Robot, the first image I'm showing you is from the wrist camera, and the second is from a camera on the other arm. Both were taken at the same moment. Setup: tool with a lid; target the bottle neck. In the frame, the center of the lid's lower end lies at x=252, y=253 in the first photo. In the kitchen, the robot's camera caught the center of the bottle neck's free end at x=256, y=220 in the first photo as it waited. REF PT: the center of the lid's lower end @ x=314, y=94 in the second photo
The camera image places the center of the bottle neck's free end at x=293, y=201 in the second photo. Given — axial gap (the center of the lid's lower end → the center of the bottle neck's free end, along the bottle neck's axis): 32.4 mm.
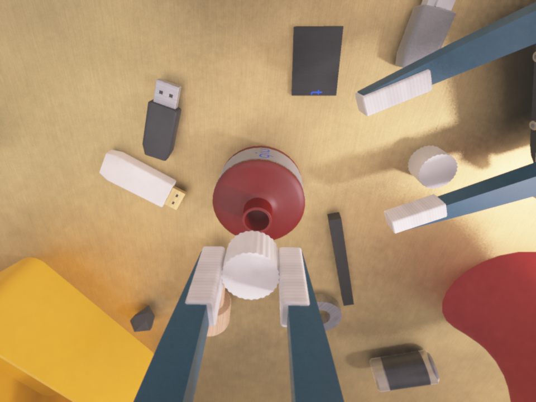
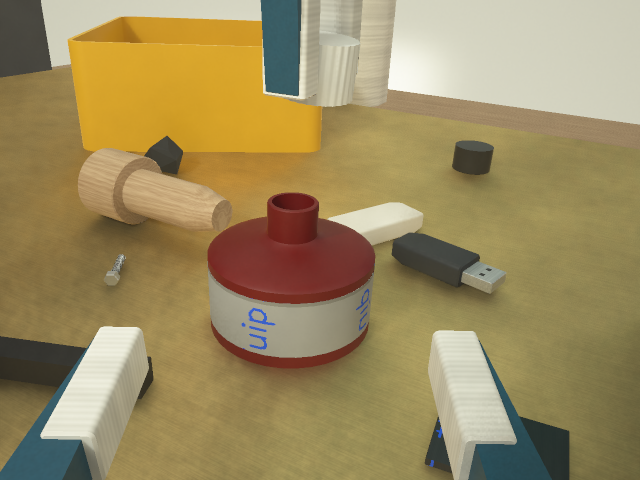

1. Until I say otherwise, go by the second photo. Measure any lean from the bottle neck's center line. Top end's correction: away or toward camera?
away

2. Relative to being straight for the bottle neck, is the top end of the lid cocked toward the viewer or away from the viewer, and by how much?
Toward the viewer, 3°

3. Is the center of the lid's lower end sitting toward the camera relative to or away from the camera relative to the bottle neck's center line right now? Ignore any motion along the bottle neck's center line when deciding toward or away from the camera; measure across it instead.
toward

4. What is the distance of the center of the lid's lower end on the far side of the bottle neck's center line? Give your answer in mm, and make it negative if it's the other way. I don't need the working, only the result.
-2.6

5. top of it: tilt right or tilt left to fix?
left
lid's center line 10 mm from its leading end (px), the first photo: x=251, y=268
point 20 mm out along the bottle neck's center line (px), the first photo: x=254, y=245
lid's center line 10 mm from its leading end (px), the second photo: x=318, y=57
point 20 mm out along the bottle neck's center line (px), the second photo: x=294, y=136
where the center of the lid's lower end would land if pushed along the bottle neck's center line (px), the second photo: x=309, y=205
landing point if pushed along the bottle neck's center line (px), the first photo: x=257, y=211
